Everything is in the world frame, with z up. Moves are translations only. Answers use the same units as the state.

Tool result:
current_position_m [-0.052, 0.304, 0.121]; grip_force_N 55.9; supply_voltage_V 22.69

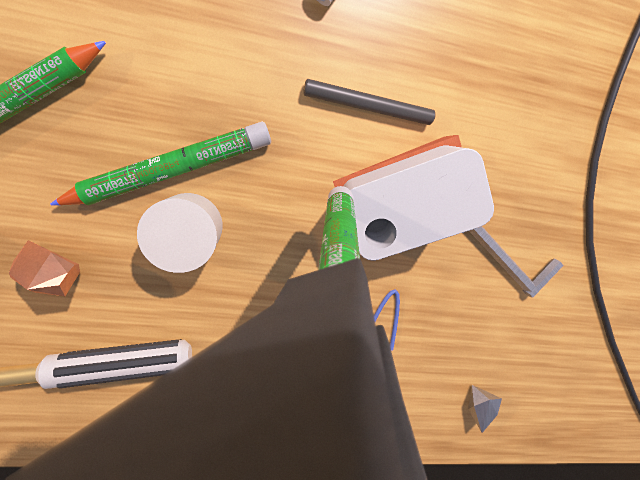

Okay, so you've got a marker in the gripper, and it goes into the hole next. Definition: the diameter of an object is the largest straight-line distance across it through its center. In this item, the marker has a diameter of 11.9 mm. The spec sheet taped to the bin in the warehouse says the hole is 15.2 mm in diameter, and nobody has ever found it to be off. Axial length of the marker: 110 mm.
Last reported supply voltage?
22.69 V
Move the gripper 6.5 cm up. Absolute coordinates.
[-0.052, 0.304, 0.186]
